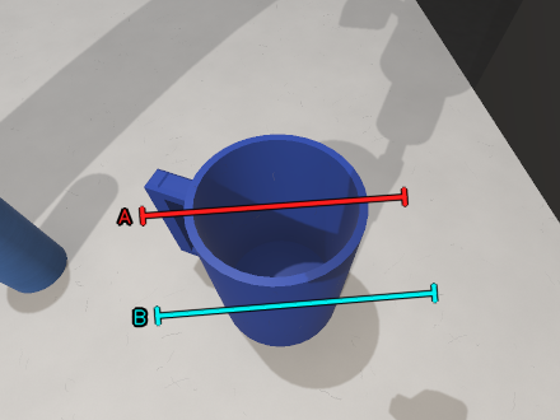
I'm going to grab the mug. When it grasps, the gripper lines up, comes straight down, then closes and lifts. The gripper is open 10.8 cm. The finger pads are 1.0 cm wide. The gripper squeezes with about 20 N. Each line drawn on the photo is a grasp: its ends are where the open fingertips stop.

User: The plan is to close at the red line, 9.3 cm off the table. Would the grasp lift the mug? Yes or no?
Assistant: Yes
